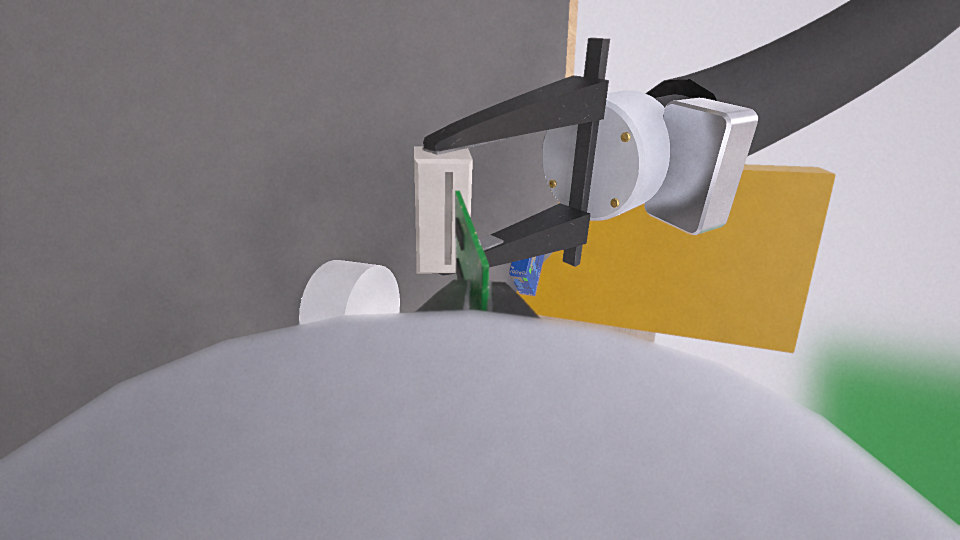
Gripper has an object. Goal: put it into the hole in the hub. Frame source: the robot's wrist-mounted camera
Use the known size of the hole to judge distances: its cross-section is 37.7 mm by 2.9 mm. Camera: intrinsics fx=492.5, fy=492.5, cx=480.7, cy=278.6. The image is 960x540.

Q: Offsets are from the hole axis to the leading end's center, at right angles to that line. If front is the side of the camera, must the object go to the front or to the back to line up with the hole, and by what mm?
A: To the back, 1.1 mm.

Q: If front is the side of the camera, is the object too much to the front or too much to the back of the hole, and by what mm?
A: Too much to the front, 1.1 mm.

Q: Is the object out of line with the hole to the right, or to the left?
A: right

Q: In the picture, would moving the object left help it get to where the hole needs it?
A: Yes

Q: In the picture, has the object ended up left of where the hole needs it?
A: No

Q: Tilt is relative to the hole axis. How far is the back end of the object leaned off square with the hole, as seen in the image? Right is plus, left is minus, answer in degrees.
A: 2°

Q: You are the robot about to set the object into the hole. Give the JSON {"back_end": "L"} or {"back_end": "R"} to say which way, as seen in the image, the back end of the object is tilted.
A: {"back_end": "R"}
